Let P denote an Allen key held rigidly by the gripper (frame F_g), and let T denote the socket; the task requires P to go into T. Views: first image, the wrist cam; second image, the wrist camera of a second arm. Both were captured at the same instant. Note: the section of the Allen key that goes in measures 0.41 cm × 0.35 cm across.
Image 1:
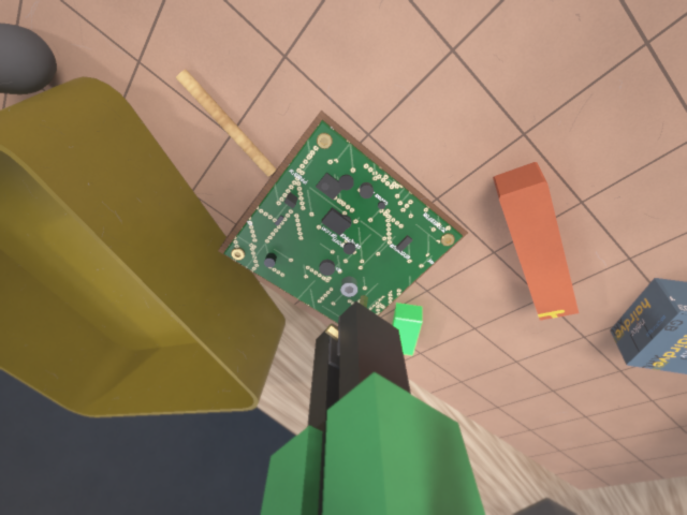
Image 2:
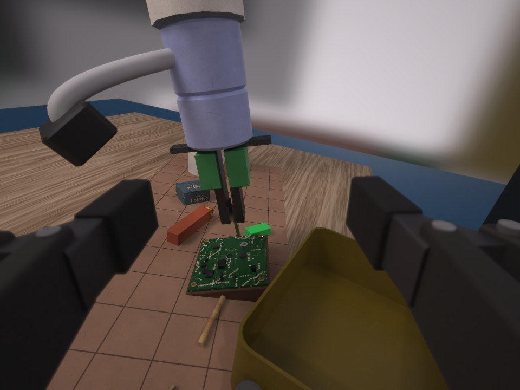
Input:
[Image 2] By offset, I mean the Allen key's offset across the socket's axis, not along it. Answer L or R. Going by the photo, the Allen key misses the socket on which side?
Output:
L

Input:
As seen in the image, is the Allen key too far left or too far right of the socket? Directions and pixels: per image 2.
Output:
Too far left

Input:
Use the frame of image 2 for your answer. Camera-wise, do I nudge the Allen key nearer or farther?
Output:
nearer

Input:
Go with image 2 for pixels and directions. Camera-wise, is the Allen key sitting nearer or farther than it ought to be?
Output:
farther

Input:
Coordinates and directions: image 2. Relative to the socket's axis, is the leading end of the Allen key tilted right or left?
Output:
Right

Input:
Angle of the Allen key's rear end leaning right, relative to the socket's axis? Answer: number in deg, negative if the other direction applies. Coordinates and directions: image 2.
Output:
-3.5

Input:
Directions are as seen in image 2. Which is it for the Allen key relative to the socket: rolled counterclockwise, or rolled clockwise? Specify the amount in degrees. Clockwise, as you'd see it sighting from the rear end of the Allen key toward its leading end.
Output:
Can't tell exactly from this view: probably between 24.0 degrees clockwise and 11.0 degrees counterclockwise. I'd look again from closer, or from another side.

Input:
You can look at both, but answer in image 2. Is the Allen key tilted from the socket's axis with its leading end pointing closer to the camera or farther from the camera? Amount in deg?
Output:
9.9 degrees farther

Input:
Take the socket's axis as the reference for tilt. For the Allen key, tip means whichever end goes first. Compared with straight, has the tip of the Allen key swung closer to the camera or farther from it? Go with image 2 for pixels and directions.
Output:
farther
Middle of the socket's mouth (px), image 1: (349, 289)
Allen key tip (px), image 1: (364, 298)
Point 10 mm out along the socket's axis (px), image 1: (349, 302)
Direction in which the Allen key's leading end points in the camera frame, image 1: [0.11, -0.37, 0.92]
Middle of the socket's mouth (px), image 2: (244, 244)
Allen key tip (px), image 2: (239, 236)
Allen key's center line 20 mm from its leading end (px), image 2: (235, 224)
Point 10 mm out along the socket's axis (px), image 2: (242, 237)
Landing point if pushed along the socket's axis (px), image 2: (240, 242)
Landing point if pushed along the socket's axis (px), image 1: (363, 288)
